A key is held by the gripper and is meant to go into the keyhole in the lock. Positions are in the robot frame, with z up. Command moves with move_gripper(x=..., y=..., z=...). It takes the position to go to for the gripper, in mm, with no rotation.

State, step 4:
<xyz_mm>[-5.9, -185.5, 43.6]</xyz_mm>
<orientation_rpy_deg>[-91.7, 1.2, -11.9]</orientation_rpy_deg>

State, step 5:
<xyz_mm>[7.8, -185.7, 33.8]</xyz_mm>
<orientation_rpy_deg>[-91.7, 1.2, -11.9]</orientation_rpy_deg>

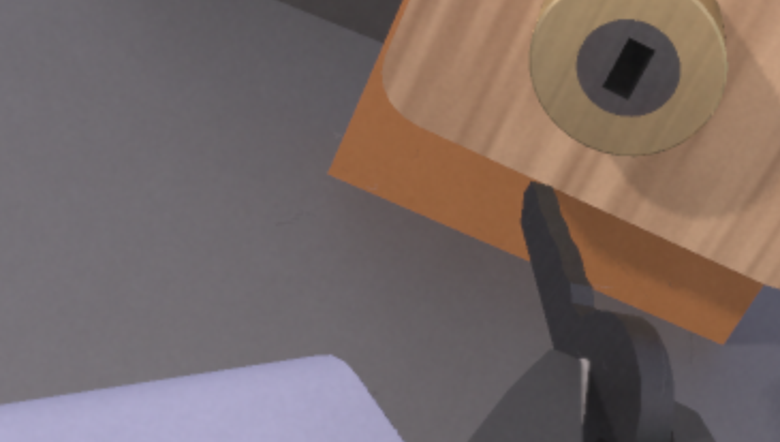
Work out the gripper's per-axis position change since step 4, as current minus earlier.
[13.7, -0.2, -9.8]

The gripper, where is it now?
[7.8, -185.7, 33.8]
